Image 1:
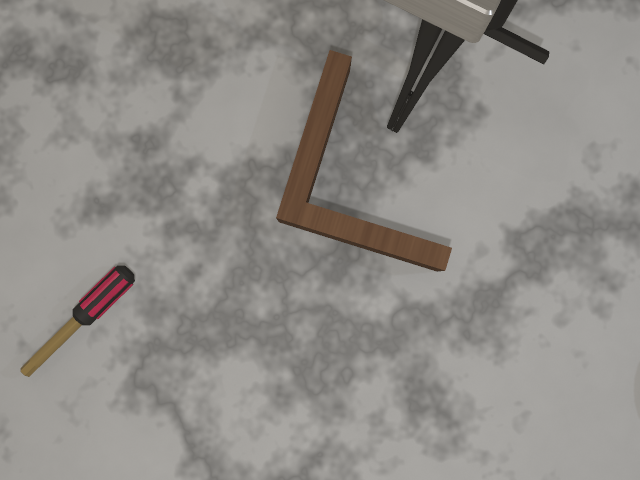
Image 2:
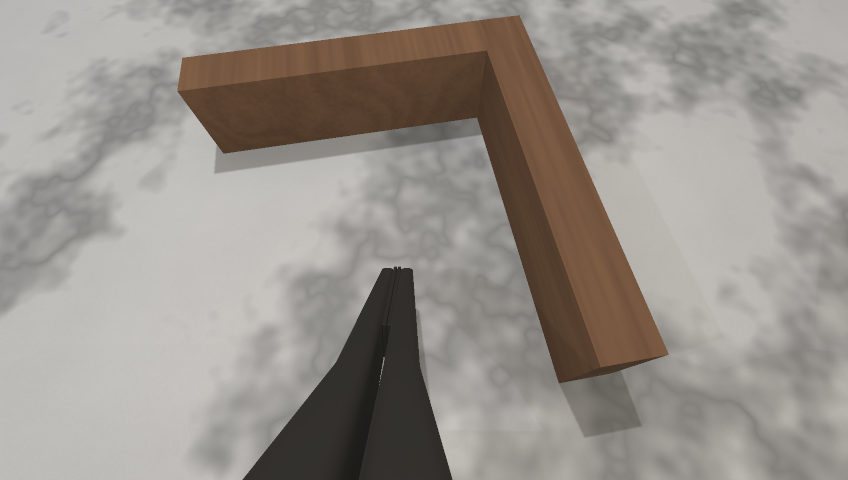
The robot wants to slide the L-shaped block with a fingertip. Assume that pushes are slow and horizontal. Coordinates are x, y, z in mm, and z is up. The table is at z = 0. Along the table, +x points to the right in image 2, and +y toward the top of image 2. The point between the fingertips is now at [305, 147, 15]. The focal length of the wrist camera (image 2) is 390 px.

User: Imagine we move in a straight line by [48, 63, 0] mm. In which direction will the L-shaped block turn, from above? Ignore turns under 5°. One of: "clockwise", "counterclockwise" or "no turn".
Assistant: counterclockwise
